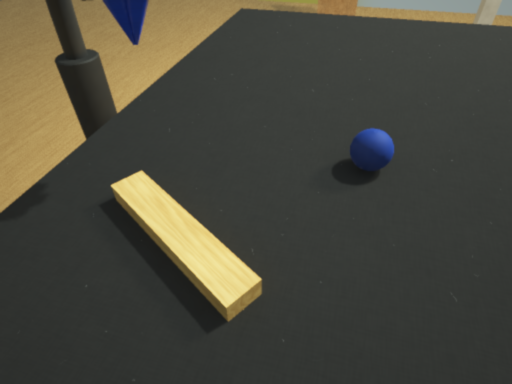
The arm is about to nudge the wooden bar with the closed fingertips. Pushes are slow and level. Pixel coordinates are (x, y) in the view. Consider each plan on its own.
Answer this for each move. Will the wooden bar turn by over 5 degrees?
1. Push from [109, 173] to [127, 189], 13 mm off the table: No
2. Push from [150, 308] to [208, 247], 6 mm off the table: Yes
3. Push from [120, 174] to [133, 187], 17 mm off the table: No
